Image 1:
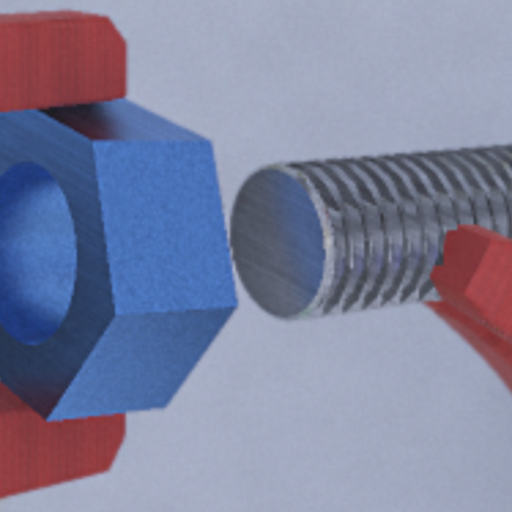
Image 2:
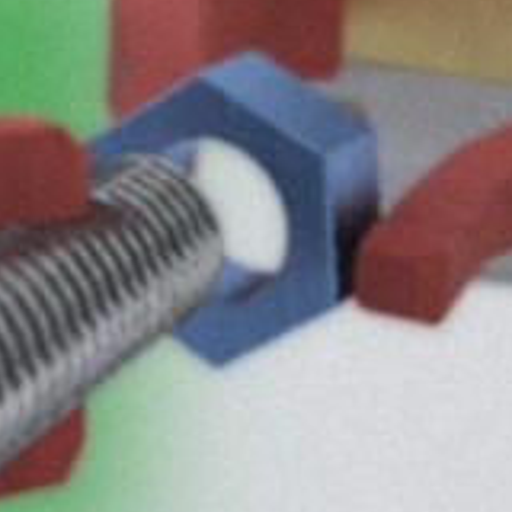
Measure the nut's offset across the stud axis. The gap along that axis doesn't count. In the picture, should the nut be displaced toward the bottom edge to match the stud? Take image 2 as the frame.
No

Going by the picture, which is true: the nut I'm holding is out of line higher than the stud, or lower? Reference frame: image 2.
lower

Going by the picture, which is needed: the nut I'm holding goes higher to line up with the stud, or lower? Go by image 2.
higher

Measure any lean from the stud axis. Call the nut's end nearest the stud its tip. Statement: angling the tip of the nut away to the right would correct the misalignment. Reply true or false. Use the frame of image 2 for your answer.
true

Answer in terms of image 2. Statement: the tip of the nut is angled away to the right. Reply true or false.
false
